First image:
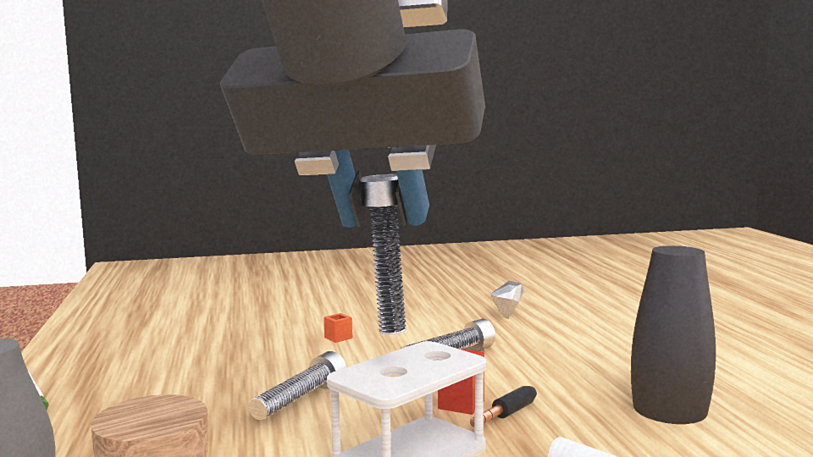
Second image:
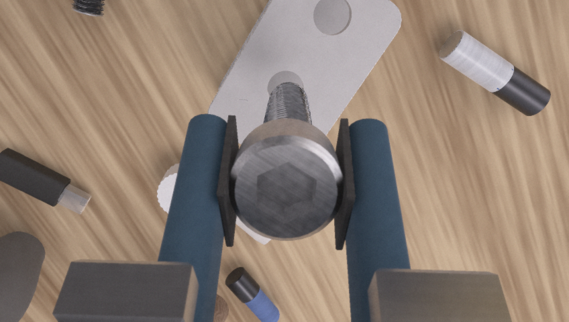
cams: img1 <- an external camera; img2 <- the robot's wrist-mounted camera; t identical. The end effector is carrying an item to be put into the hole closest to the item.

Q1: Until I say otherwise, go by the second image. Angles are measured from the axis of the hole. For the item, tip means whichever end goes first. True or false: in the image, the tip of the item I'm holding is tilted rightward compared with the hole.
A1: True

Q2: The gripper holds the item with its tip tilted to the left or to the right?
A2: The tip is tilted to the right.
